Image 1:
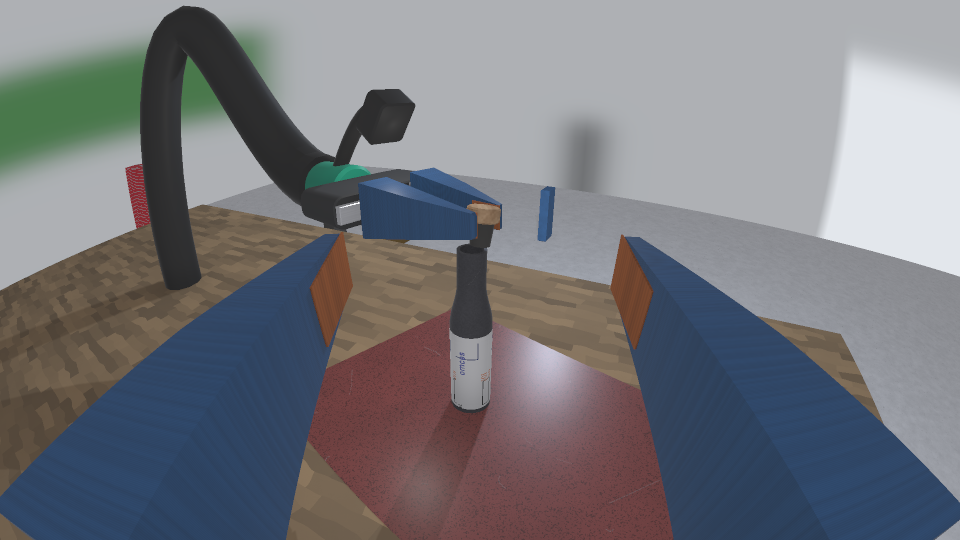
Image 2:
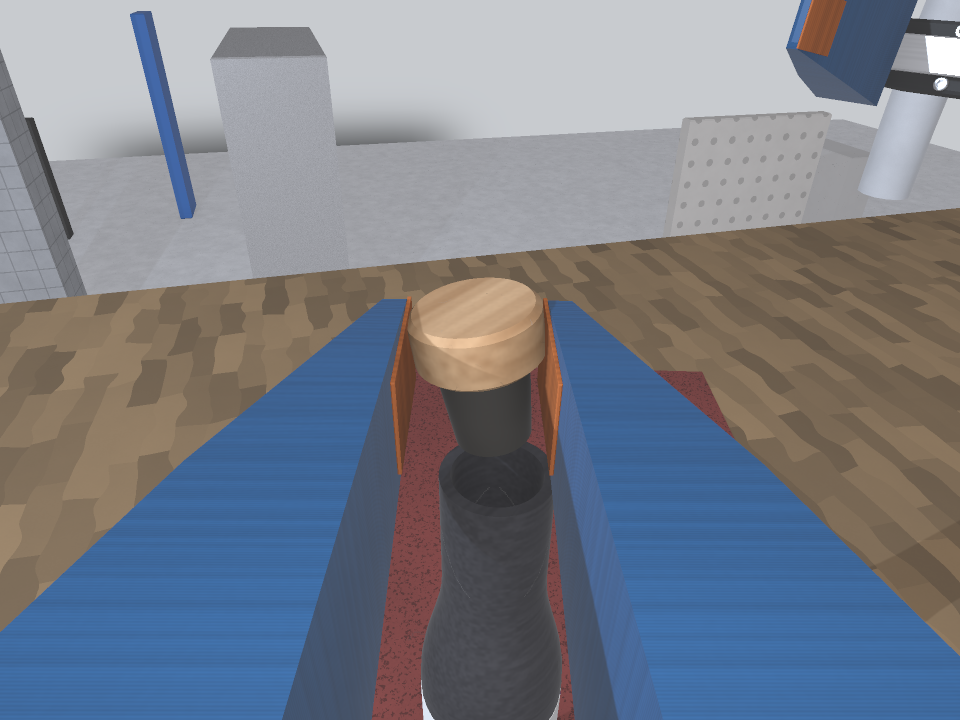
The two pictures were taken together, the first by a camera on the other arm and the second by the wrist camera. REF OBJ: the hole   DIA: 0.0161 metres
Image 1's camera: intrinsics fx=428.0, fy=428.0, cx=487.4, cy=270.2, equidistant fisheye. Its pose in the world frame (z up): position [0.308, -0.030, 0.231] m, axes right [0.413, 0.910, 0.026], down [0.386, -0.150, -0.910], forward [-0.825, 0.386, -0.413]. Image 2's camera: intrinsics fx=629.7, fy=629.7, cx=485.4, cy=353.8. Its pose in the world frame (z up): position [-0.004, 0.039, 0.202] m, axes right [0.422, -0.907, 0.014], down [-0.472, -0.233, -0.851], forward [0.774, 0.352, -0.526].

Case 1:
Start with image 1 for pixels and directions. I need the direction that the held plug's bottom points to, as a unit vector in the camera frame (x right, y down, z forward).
[-0.11, 0.95, 0.30]

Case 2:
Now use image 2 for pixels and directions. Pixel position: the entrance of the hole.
[497, 473]

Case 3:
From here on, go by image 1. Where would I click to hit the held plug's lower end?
[479, 245]

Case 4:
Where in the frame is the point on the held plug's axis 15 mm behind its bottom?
[482, 222]

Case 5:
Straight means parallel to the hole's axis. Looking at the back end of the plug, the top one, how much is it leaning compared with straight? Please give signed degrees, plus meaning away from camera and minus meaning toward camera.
+7°

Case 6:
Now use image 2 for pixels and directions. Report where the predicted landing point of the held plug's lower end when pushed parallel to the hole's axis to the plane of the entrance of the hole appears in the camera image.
[493, 449]

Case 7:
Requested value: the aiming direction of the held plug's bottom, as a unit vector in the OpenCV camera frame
[0.13, 0.84, 0.53]

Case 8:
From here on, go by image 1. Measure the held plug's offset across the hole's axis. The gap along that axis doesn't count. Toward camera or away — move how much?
3.5 mm away from the camera.

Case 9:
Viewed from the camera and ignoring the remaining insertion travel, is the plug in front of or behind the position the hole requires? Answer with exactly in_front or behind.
in_front

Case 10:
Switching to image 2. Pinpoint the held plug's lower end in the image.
[493, 431]

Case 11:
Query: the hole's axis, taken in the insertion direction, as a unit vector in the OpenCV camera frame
[-0.01, 0.85, 0.53]

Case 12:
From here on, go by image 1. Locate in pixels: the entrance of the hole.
[471, 249]

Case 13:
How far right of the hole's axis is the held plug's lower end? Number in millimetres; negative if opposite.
+5.0

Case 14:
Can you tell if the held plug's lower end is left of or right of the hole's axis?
right

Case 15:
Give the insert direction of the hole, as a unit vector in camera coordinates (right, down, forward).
[-0.03, 0.91, 0.41]

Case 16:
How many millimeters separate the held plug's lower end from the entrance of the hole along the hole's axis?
4.2 mm

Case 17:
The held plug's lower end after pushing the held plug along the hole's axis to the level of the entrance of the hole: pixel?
[479, 251]

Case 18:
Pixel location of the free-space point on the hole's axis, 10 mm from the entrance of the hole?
[472, 234]

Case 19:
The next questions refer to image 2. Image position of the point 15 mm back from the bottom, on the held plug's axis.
[481, 359]

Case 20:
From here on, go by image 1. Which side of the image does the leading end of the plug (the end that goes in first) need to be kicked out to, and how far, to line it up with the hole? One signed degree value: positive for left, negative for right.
-5°

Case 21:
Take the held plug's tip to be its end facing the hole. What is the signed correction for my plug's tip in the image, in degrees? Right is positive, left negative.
5°

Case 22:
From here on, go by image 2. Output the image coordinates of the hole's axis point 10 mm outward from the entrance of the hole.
[499, 426]

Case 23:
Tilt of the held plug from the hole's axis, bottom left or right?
right
